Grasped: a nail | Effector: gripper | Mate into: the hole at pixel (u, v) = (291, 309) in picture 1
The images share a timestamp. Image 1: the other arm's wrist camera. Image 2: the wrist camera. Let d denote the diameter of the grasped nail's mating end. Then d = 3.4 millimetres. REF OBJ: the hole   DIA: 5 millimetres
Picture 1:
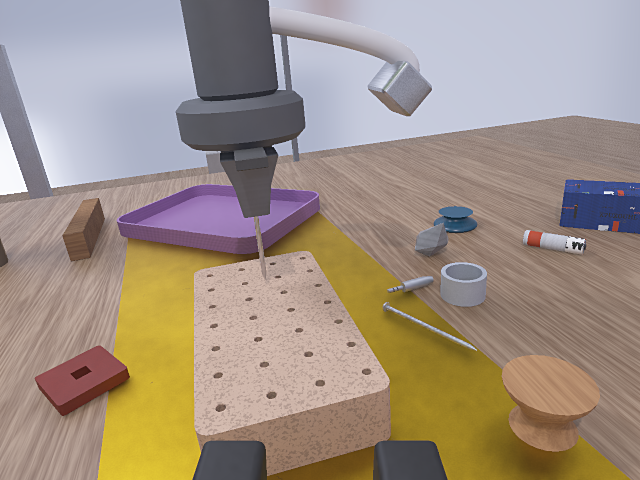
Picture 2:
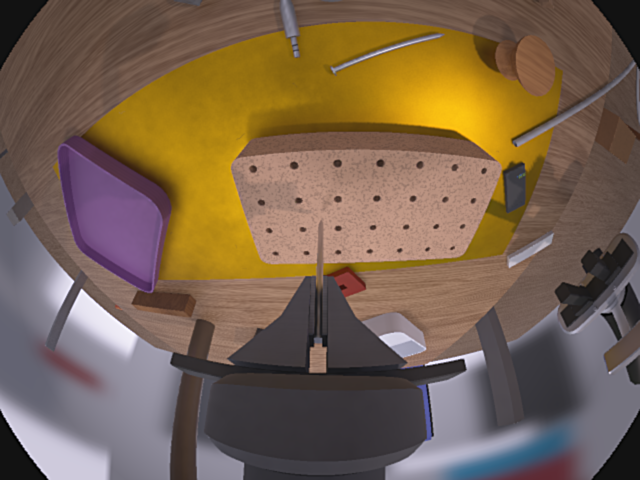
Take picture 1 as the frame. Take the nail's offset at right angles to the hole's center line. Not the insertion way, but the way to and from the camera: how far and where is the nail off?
35 mm too far from the camera

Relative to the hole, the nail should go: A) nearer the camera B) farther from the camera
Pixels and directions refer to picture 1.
A

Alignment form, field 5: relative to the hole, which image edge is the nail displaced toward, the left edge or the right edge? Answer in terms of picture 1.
Left edge

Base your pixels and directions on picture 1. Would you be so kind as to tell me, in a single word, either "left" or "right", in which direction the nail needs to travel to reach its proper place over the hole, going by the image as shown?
right
